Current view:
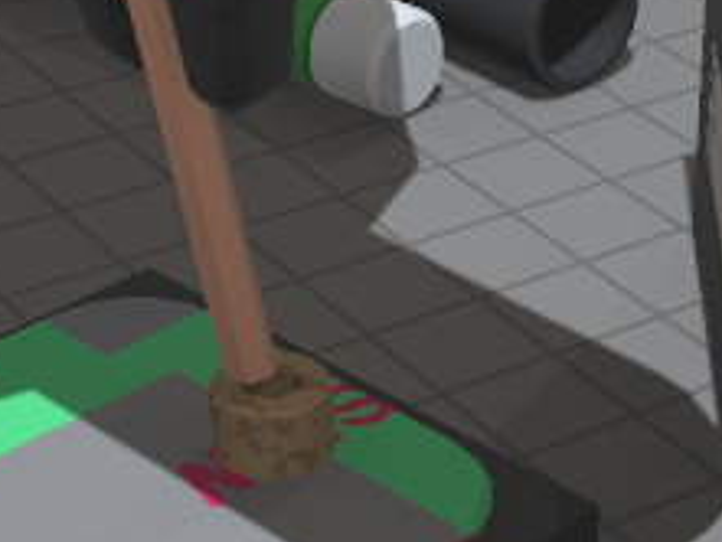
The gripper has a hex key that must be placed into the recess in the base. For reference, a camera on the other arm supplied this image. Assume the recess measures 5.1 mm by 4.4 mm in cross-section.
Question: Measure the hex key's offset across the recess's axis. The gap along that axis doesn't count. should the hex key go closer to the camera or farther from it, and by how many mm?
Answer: closer to the camera, 1 mm

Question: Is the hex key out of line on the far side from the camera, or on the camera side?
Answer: On the far side from the camera, 1 mm.

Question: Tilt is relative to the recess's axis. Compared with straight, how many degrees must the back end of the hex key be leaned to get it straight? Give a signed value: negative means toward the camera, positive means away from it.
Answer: +4°

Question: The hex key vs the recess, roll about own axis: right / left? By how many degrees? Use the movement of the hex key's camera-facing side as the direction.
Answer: Left, 19°

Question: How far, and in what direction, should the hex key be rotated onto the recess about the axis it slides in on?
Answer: 19 degrees counterclockwise

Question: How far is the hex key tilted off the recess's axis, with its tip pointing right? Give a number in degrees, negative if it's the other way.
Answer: 8

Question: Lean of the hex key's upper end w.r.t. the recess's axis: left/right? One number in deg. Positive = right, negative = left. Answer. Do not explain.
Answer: -8
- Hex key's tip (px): (252,370)
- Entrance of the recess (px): (270,380)
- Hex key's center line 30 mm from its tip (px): (170,50)
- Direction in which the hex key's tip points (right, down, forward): [0.10, 0.74, 0.66]

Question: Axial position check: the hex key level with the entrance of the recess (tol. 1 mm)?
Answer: Yes
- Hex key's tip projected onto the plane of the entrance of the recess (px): (252,375)
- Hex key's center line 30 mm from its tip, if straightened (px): (229,31)
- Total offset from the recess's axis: 2 mm
